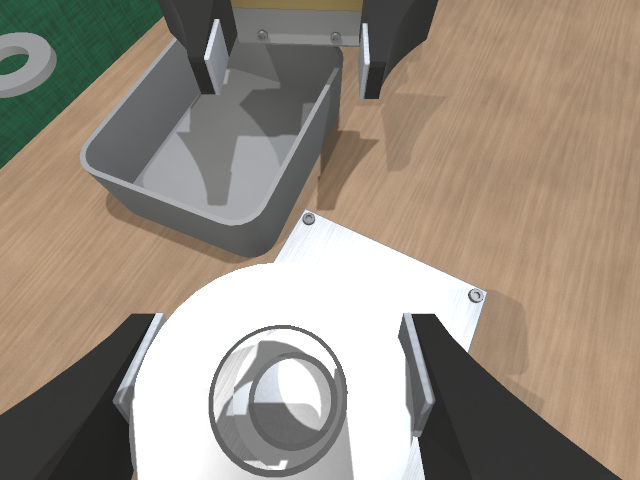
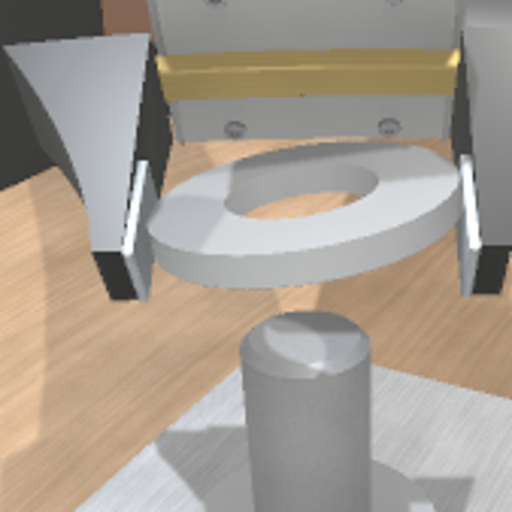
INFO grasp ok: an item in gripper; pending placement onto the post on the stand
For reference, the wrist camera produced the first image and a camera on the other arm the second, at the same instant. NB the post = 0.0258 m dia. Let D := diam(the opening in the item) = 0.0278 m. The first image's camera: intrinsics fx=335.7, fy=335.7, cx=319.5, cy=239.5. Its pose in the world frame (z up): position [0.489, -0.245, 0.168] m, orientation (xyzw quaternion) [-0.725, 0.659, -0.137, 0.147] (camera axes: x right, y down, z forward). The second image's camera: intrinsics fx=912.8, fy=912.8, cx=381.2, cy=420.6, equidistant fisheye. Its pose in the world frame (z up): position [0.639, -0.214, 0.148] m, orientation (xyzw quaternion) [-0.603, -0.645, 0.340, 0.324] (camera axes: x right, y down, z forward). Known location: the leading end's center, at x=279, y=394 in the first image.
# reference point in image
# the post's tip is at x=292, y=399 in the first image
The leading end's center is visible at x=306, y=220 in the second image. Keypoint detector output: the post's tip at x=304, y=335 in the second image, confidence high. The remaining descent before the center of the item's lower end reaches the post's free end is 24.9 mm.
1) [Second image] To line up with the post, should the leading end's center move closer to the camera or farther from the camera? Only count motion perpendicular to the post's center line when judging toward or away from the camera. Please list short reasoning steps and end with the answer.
Leading end at x=306, y=220, post at x=304, y=335
Gap along the axis ≈ 24.9 mm
Pushed straight on, it lands at x=310, y=340
Its miss has a component of 5.0 px closer to the camera
Scale that way ≈ 2.47 px/mm
Offset = 5.0 / 2.47 = 2.0 mm
Final answer: Farther
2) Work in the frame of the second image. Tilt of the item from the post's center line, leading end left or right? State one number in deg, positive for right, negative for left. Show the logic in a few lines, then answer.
Leading end at x=306, y=220
10 mm back along its center line: x=297, y=168
If it were straight, that would be at x=304, y=167
The difference has a component of 6.8 px left
At about 5.68 px/mm, that's 6.8 / 5.68 = 1.2 mm
Its tail end leans asin(1.2 / 10) = 7° that way, so its leading end points right
Final answer: 7
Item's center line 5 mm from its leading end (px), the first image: x=279, y=394
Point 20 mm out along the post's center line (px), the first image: x=286, y=402
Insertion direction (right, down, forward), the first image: [0.00, 0.39, 0.92]
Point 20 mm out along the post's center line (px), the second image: x=301, y=241
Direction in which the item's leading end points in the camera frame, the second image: [0.11, 0.82, 0.56]
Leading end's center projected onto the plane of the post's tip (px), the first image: x=288, y=391
